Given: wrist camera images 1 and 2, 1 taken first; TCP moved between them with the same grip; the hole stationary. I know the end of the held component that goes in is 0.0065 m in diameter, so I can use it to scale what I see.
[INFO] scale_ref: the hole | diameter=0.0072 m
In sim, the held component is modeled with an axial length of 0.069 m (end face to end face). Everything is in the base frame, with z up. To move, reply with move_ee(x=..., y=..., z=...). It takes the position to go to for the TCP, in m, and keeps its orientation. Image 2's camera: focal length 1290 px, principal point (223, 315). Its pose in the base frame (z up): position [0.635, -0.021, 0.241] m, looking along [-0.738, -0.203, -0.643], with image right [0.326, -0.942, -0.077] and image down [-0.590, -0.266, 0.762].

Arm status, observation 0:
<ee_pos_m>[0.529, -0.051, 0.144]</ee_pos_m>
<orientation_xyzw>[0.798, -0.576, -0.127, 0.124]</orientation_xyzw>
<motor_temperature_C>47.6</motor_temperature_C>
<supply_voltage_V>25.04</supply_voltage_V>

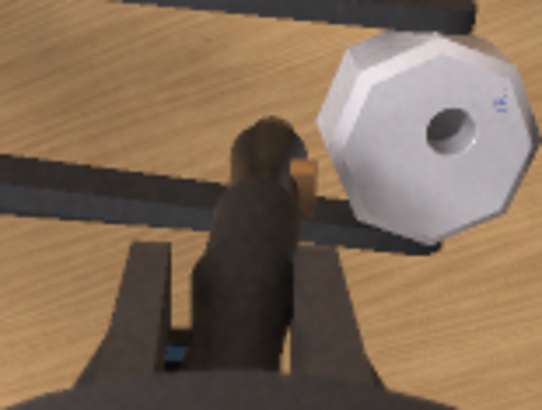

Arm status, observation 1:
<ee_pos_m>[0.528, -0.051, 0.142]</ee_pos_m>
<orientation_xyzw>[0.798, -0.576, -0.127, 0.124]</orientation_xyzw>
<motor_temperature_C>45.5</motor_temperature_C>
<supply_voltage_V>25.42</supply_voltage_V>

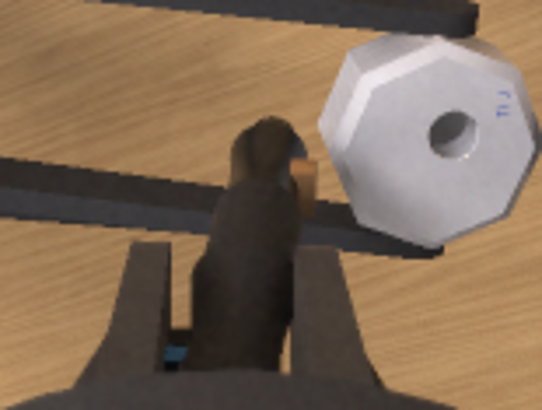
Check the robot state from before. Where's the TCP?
[0.528, -0.051, 0.142]
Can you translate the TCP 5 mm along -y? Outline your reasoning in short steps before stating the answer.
Now at [0.528, -0.051, 0.142]
Move by [0.000, -0.005, 0.000]
x: 0.528 + 0.000 = 0.528
y: -0.051 - 0.005 = -0.056
z: 0.142 + 0.000 = 0.142
Answer: move_ee(x=0.528, y=-0.056, z=0.142)
